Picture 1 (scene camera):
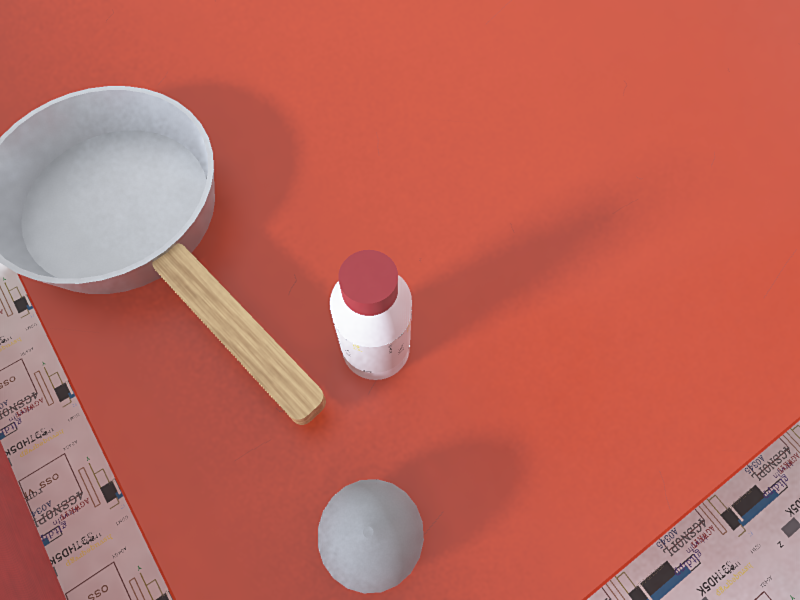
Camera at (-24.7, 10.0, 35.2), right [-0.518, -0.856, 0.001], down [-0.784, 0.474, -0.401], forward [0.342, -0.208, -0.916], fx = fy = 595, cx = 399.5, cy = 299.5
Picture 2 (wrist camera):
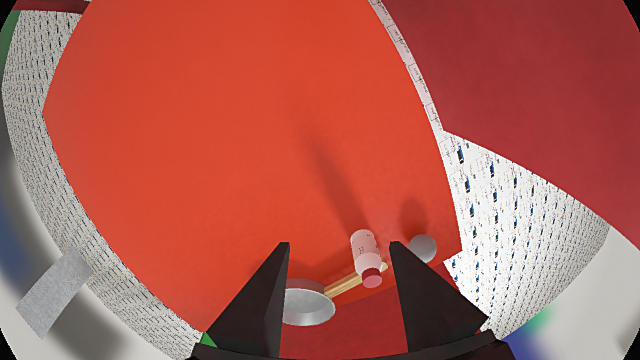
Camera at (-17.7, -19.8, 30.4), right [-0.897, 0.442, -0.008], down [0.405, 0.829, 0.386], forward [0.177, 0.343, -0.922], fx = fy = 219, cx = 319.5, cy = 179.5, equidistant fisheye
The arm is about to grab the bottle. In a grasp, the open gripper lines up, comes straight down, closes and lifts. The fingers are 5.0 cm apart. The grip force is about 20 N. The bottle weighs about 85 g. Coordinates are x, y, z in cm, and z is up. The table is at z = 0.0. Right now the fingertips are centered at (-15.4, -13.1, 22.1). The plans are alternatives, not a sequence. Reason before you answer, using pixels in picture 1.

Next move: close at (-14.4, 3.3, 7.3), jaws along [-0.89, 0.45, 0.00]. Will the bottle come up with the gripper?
Open fingertips: (402, 255) and (410, 345)
Their height above the table: 7.3 cm
Way in: clear.
The fingers overlap it by 0.8 cm from their tips.
They meet a corner or a slope.
That's too steep for friction to hold.
Answer: No.

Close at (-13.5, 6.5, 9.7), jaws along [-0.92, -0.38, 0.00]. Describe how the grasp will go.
Open fingertips: (297, 267) and (381, 325)
Their height above the table: 9.7 cm
Way in: clear.
The fingers overlap it by 0.5 cm from their tips.
They only catch its edge, so the first finger pushes it aside.
Answer: A finger catches its edge, and pushes it aside.
